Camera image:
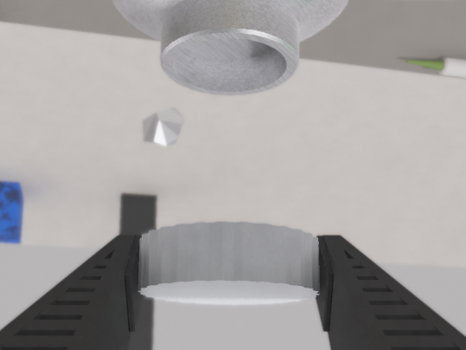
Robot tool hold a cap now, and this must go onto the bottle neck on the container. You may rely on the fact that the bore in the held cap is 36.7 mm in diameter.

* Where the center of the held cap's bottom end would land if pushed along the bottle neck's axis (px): (230, 67)
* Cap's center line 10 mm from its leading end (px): (228, 284)
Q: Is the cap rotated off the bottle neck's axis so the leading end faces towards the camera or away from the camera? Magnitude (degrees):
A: 0°
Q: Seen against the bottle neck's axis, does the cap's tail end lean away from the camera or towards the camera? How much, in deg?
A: 0°
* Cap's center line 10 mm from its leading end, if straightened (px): (229, 284)
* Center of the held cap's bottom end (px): (229, 242)
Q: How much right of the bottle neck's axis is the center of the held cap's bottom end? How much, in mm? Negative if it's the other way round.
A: 0
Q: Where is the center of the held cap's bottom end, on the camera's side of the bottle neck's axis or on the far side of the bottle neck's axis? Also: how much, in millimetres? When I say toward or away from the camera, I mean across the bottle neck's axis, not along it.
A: 0 mm
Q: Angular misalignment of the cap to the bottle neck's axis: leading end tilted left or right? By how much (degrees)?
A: 0°
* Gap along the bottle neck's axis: 45 mm
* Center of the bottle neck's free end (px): (229, 67)
